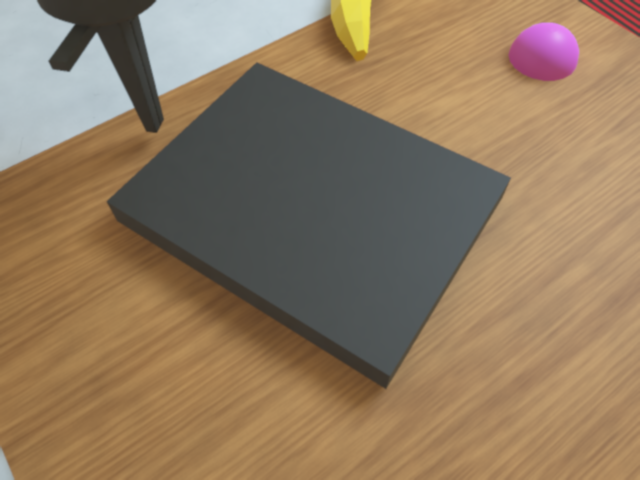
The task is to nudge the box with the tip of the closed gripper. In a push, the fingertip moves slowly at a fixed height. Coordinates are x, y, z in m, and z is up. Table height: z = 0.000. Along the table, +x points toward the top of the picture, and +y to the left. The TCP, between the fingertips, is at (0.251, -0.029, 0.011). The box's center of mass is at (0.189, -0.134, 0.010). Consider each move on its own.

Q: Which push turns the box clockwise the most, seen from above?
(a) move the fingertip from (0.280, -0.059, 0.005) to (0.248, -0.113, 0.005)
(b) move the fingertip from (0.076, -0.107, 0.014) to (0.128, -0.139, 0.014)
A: (a)

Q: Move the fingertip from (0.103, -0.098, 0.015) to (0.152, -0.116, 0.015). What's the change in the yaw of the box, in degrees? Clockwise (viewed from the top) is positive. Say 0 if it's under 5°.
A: 0

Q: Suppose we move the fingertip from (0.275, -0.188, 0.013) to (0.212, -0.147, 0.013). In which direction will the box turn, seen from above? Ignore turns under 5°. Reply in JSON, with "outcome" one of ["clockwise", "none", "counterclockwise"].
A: {"outcome": "none"}

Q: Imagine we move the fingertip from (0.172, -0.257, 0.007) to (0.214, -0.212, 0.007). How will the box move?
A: It slides, and turns counterclockwise by about 15° (seen from above).

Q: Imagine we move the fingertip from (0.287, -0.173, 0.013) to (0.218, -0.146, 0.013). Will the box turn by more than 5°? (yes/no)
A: no

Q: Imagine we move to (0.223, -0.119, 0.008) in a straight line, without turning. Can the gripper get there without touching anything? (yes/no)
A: no

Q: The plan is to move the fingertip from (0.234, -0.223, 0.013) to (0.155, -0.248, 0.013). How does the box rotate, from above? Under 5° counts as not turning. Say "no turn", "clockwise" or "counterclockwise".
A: clockwise

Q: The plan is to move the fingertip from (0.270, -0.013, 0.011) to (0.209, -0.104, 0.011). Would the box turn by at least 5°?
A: No
